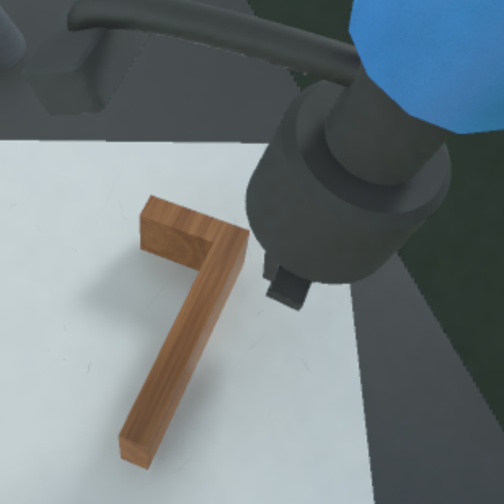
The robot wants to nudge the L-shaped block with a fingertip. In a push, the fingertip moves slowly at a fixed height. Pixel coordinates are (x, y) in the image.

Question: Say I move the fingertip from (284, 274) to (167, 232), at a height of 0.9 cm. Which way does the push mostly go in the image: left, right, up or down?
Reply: left

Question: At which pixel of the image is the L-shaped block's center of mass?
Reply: (185, 314)

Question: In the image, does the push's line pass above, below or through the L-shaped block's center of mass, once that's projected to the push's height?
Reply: Above it

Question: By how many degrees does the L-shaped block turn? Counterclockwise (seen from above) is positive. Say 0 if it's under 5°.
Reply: 34
